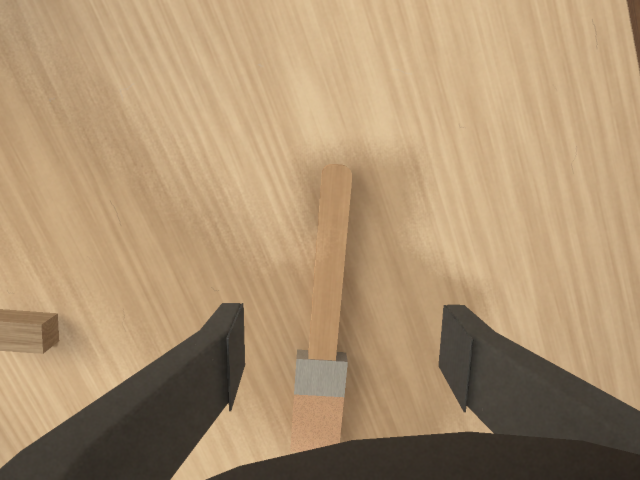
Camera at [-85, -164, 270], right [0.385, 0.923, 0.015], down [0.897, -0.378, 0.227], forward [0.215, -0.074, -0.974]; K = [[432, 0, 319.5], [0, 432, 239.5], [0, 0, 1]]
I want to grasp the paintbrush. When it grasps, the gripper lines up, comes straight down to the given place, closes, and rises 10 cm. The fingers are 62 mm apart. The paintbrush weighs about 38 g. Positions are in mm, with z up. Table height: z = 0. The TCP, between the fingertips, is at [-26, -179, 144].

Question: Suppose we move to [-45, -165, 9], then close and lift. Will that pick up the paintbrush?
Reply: Yes.

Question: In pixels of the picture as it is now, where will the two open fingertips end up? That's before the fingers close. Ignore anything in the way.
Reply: [285, 201] and [387, 202]

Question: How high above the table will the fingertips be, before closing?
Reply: 9 mm
